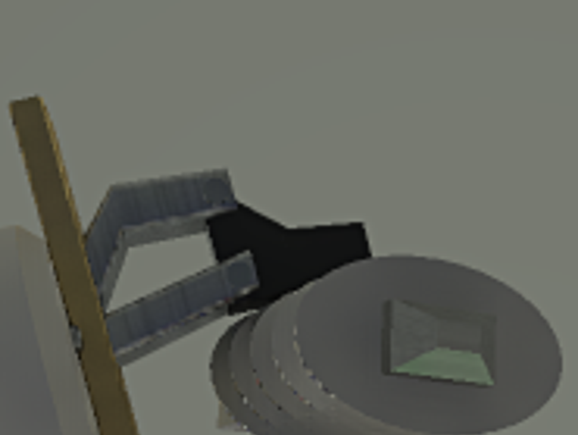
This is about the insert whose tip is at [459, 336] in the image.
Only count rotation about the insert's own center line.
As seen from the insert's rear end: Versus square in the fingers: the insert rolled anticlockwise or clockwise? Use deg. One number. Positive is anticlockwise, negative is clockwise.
19
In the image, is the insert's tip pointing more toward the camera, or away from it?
toward
